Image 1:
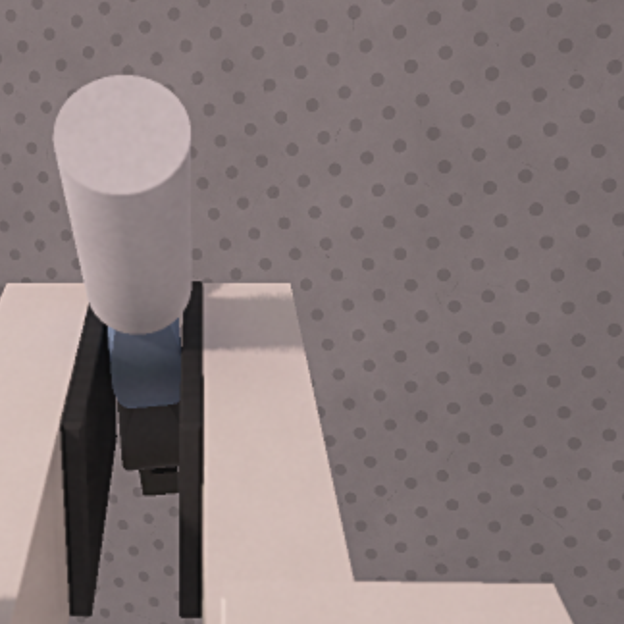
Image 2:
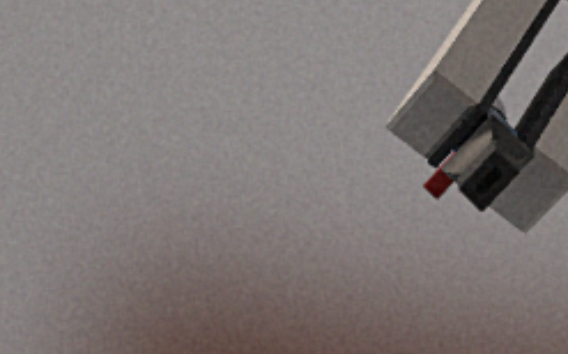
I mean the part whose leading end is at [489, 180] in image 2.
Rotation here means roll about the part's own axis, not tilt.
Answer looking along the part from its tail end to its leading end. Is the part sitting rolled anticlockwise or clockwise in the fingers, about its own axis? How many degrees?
Anticlockwise, 6°

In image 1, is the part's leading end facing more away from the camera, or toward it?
Away

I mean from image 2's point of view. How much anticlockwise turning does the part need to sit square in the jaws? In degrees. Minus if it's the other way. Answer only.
6

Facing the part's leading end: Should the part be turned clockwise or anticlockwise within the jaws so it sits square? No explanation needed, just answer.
Anticlockwise
